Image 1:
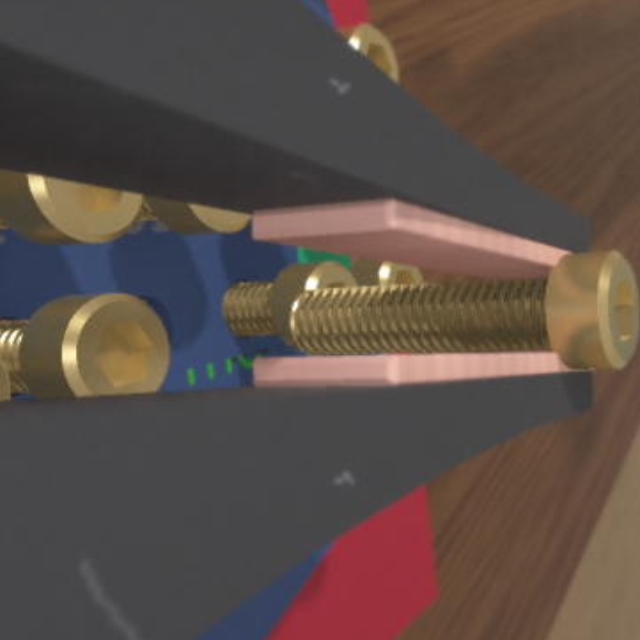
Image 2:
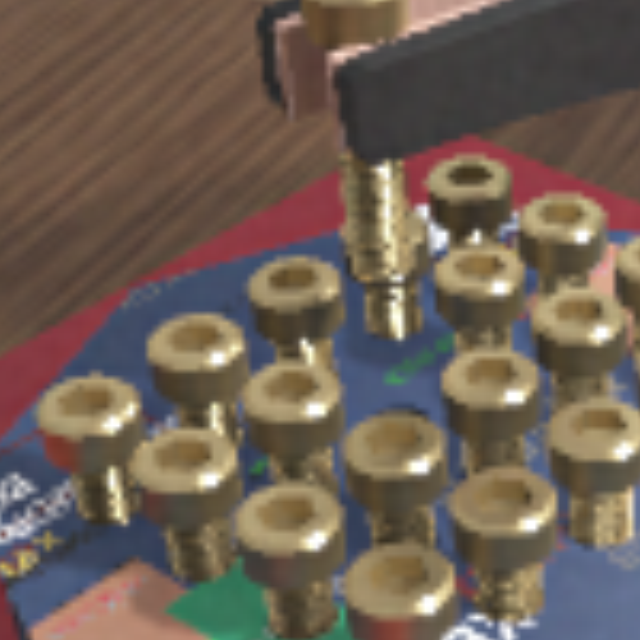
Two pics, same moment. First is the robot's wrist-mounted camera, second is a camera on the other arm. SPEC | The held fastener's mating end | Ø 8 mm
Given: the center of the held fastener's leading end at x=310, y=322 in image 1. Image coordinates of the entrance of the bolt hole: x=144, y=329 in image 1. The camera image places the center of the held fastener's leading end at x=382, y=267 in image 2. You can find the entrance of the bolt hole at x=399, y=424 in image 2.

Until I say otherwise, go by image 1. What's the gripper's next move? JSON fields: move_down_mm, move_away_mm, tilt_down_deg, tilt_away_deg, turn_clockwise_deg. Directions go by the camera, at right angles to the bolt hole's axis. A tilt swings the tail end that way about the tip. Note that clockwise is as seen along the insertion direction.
{"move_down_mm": 0.1, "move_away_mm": -0.1, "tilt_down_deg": 0, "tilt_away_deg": 0, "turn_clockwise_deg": 0}
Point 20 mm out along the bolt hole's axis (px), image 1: x=275, y=324
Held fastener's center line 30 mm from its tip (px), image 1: x=543, y=312
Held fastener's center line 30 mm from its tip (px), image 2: x=360, y=48
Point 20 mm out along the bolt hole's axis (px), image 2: x=386, y=299
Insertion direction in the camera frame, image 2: [-0.01, 0.77, 0.64]
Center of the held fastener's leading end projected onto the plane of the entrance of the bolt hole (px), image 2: x=399, y=424
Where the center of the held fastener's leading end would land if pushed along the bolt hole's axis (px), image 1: x=145, y=328
